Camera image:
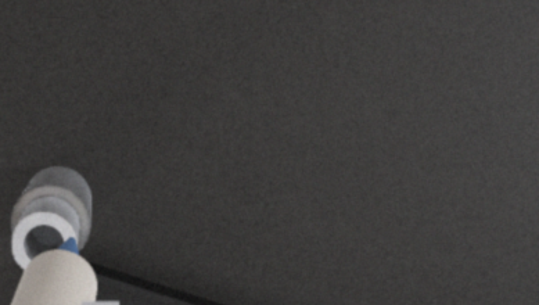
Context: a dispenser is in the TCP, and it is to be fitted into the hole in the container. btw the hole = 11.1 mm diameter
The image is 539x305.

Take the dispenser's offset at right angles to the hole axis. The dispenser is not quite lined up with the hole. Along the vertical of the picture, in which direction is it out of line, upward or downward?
Upward
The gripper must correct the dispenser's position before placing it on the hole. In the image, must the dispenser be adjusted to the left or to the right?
To the left
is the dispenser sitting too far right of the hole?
yes
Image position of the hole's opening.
[44, 244]
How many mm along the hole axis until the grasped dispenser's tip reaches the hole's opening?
Unclear from nearly end-on: roughly 19 to 46 mm. A look from the side would settle it.
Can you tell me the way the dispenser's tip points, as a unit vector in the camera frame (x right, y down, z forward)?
[0.00, -0.36, 0.93]
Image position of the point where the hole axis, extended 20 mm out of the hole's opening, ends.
[39, 258]
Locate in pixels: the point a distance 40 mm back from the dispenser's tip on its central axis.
[56, 298]
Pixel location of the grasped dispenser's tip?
[71, 241]
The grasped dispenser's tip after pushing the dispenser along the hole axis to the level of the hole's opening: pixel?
[74, 220]
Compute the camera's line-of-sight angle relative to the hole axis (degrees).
10 degrees
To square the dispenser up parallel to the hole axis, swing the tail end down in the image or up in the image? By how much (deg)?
Up, 7 degrees
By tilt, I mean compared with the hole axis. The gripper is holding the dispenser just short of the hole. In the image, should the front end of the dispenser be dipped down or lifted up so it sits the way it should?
down
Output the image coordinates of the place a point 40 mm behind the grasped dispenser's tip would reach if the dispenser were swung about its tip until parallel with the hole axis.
[65, 275]
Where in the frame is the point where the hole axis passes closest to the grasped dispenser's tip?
[36, 268]
